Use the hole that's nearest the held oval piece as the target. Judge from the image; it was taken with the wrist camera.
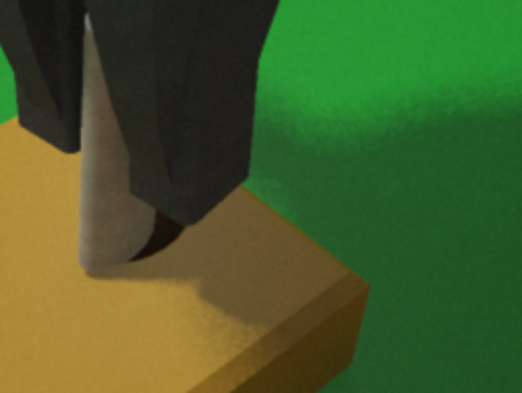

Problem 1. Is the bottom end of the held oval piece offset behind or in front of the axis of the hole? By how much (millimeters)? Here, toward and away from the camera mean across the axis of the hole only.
2.2 mm in front
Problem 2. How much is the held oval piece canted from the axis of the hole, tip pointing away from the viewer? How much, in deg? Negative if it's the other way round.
3
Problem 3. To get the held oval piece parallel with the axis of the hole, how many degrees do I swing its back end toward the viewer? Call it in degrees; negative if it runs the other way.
-3
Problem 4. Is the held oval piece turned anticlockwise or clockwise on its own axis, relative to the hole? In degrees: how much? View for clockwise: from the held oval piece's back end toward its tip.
9 degrees anticlockwise
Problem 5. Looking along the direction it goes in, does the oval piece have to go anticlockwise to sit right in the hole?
No
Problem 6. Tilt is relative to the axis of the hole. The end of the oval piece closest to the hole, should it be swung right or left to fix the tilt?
It should be swung right.
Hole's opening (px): [145, 231]
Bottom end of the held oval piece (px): [116, 239]
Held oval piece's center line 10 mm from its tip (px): [121, 166]
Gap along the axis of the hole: 1.3 mm
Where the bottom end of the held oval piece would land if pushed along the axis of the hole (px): [116, 248]
